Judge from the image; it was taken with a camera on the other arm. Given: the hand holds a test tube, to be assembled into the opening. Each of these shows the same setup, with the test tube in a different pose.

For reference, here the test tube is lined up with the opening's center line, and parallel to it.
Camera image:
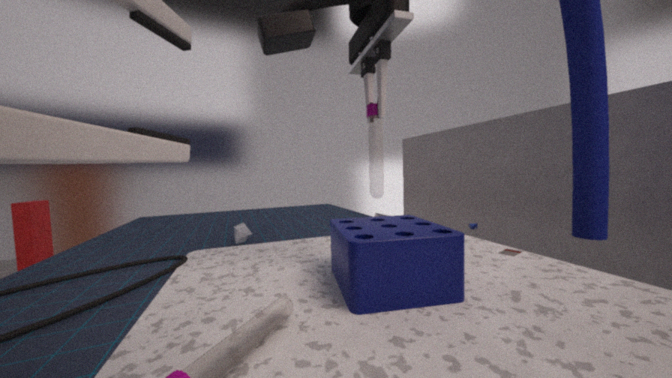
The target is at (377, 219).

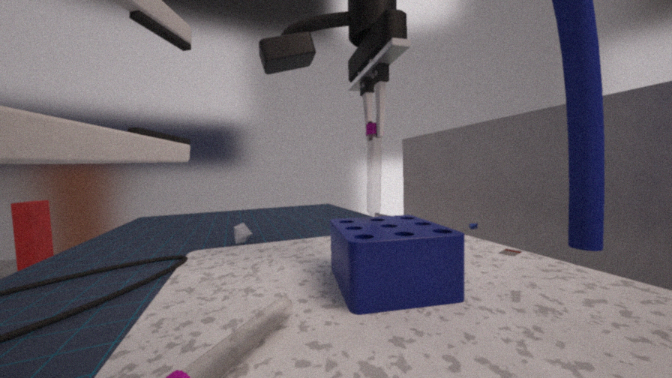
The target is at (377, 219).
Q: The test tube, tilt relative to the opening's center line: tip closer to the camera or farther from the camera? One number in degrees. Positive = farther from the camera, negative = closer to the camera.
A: -3

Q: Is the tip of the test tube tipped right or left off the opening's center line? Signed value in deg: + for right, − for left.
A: -2

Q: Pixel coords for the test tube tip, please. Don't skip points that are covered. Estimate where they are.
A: (373, 215)

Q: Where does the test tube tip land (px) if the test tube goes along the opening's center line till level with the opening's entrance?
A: (373, 219)

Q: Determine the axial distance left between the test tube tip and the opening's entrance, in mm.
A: 4.7 mm

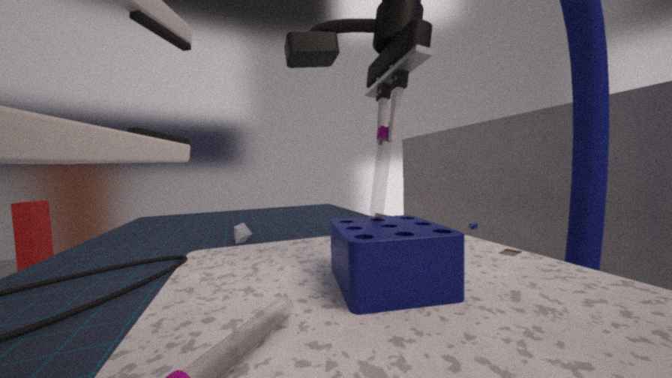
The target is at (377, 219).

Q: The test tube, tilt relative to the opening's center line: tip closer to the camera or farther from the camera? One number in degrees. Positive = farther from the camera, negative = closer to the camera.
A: -5

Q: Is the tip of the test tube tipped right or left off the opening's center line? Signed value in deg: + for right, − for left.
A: -7

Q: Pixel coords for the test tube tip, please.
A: (376, 218)

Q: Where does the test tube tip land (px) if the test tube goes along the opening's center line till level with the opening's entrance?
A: (376, 219)

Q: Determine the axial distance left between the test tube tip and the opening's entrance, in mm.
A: 1.2 mm

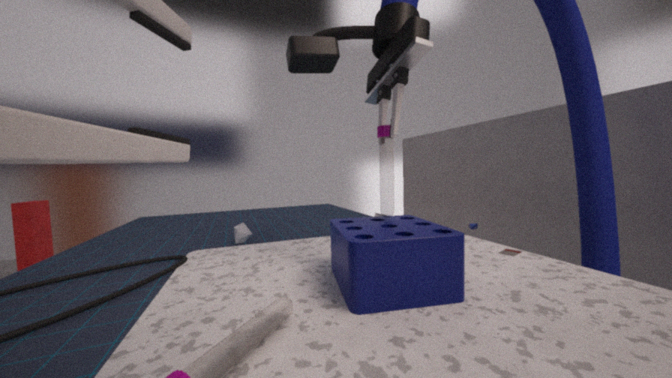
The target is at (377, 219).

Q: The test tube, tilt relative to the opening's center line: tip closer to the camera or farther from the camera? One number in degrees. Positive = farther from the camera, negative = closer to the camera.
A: 0

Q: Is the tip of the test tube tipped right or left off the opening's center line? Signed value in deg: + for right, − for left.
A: 0

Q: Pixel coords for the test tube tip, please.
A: (387, 217)

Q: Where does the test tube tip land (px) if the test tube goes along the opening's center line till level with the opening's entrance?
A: (387, 218)

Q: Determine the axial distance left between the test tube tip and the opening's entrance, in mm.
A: 1.9 mm

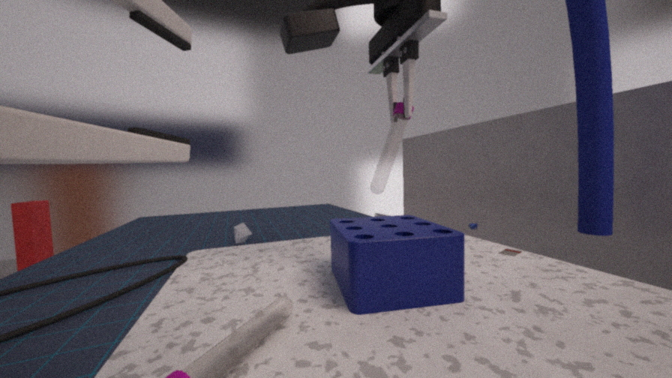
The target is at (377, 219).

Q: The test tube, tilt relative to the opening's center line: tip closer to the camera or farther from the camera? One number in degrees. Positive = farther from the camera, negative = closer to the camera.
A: -7

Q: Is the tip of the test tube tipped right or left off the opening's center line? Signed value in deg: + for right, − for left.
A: -20

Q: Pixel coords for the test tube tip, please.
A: (375, 193)

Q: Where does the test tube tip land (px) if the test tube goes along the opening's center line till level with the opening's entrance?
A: (375, 220)

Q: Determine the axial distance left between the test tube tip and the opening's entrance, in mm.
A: 29.1 mm

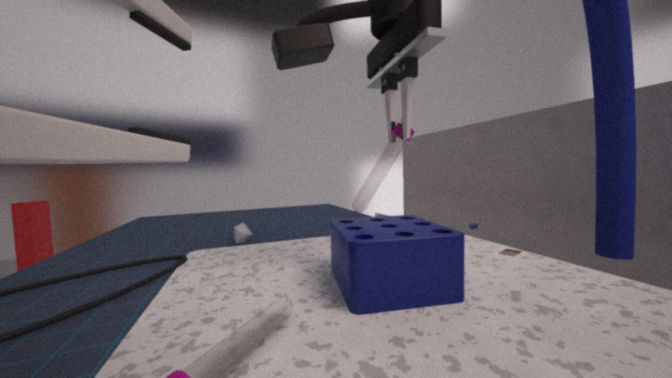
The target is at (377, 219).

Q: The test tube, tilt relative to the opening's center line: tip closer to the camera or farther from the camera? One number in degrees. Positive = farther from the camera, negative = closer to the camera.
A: +5

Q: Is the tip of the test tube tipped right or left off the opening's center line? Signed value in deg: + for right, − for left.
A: -32

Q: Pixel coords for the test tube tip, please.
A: (355, 211)

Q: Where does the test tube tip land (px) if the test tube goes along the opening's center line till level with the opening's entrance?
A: (355, 221)

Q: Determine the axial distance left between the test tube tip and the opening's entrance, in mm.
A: 11.5 mm

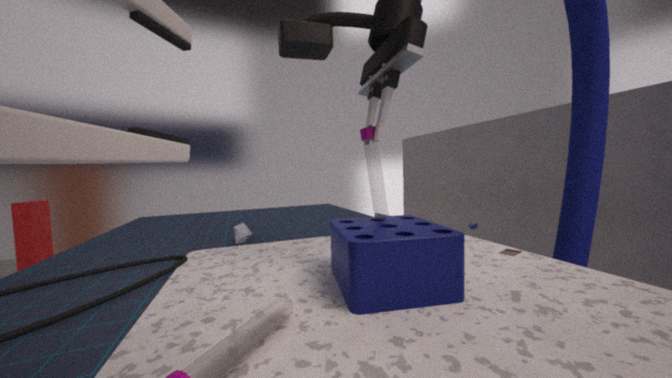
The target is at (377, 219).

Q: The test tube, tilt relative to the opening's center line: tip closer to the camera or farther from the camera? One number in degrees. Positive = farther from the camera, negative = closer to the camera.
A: -1

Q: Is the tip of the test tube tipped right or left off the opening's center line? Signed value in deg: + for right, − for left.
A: +7

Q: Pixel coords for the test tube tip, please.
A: (382, 220)

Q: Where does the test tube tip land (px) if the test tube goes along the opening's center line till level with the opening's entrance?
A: (382, 220)

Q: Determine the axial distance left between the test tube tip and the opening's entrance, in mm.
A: 0.3 mm
